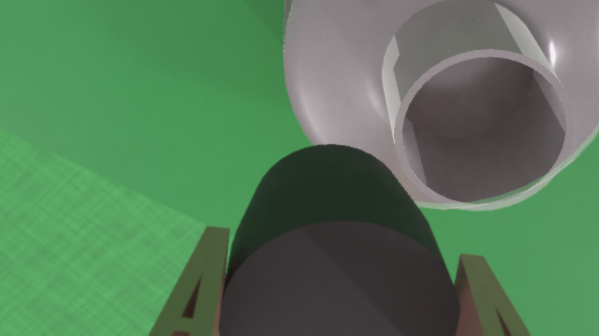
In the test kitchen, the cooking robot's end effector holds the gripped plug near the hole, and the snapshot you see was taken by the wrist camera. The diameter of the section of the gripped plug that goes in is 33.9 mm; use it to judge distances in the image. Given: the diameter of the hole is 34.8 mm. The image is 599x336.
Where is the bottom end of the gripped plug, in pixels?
(328, 212)

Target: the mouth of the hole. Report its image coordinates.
(483, 132)

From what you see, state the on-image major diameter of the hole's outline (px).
165

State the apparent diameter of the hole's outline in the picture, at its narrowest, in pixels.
144

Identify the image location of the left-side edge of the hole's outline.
(403, 149)

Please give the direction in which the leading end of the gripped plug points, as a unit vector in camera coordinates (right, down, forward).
[-0.01, -0.37, 0.93]

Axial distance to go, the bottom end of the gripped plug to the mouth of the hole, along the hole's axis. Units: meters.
0.039 m

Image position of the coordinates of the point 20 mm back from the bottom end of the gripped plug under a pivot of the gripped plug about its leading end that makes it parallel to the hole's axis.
(331, 276)

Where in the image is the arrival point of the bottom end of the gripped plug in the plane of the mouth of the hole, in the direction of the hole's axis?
(323, 119)

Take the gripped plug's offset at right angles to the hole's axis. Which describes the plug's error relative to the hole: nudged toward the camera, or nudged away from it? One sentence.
It's nudged toward the camera.

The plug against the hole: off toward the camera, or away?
toward the camera

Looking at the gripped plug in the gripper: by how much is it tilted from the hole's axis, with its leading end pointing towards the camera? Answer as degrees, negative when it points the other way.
1

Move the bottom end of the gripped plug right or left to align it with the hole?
right

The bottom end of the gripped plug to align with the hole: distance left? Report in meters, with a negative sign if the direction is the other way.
-0.033

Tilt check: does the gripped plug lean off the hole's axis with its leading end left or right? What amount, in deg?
1° left
